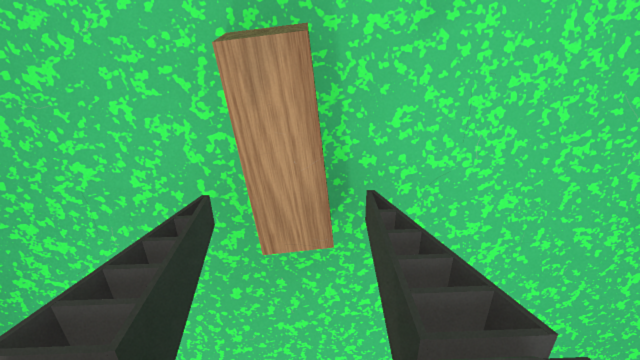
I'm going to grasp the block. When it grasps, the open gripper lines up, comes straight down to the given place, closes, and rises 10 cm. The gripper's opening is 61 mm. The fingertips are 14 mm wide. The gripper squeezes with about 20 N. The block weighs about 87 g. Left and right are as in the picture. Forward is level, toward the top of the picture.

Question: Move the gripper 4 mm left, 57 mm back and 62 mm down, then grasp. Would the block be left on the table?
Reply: No

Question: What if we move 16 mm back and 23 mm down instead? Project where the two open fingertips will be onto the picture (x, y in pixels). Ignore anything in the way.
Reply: (227, 211) and (357, 206)

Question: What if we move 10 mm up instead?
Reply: (206, 224) and (369, 218)

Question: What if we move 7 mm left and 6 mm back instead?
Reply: (197, 222) and (348, 217)

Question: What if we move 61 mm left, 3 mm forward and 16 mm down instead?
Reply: (74, 185) and (219, 180)

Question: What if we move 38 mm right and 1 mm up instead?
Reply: (309, 210) and (462, 205)

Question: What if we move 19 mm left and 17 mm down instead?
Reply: (176, 189) and (316, 185)

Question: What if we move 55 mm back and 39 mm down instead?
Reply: (241, 254) and (350, 250)
